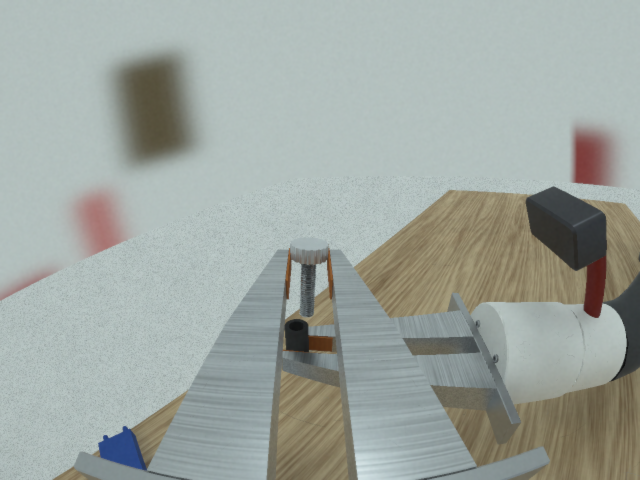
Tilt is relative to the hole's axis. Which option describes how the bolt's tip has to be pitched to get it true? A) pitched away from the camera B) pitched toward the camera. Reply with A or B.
A

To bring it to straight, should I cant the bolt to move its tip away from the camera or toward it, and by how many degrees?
Tip away from the camera, 3°

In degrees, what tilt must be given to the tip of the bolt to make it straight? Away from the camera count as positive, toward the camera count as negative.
+3°

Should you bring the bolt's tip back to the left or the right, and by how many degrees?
The right, 2°

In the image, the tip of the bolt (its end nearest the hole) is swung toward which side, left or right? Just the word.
left

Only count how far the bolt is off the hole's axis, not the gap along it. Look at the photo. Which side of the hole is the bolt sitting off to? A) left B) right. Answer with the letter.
B

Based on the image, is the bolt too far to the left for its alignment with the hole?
No
